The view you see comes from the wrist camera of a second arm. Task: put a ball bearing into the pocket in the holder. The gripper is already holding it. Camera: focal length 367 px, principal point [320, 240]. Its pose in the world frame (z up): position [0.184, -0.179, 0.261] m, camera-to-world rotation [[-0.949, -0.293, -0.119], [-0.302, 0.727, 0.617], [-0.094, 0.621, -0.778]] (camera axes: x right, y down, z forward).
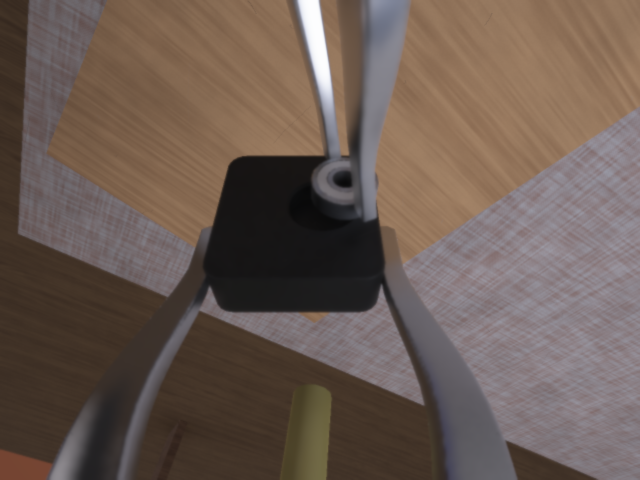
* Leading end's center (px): [343, 195]
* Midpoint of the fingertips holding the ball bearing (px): [348, 187]
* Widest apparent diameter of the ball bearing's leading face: 64 px
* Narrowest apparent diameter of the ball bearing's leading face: 46 px
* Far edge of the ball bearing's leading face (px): [343, 173]
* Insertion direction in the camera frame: [0.00, 0.66, 0.75]
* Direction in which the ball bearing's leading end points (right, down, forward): [-0.02, 0.61, 0.80]
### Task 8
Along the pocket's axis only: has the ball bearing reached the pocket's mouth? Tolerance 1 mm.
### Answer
Yes
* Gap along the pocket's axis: 0.8 mm
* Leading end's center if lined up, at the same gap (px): [322, 201]
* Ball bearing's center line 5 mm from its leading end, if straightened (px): [344, 182]
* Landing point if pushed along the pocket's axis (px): [343, 197]
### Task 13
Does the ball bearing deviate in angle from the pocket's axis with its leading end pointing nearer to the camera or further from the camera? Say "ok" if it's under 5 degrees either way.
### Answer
ok
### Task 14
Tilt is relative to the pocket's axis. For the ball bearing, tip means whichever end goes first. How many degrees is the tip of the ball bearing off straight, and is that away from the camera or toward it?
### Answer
4°, away from the camera
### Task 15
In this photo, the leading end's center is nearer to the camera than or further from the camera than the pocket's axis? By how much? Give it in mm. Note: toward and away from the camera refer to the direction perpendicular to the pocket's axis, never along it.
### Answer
Further, 3.1 mm
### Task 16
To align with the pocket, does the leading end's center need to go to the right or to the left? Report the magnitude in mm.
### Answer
Left, 5.9 mm
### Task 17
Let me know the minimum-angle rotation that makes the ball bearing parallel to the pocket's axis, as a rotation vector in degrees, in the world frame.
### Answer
[3, 1, 2]
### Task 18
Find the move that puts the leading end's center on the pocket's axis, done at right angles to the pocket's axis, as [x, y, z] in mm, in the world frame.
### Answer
[5.4, 2.2, 3.4]
